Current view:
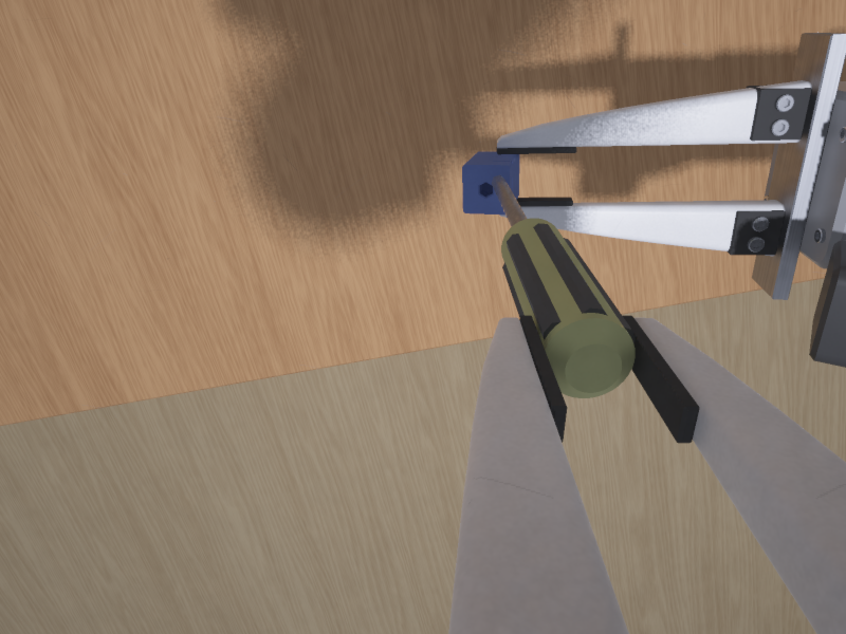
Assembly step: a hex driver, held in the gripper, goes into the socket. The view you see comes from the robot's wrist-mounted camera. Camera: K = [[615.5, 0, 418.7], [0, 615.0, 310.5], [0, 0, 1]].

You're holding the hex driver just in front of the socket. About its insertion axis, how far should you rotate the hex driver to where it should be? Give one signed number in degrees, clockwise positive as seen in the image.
-16°
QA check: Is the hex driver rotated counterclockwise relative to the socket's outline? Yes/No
No
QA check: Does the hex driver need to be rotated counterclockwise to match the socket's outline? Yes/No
Yes
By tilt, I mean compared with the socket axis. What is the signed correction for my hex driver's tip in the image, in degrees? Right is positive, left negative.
17°
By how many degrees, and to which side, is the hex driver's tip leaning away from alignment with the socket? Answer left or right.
17 degrees, left
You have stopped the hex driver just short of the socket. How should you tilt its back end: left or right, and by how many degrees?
Left, 17°
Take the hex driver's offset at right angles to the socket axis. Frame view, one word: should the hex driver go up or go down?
down
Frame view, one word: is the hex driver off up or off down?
up
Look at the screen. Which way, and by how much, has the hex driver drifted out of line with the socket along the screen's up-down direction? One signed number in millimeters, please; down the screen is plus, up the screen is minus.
-4.0 mm
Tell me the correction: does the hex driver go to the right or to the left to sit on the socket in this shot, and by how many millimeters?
To the left, 4.7 millimeters
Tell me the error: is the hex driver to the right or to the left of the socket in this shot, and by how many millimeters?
To the right, 4.7 millimeters
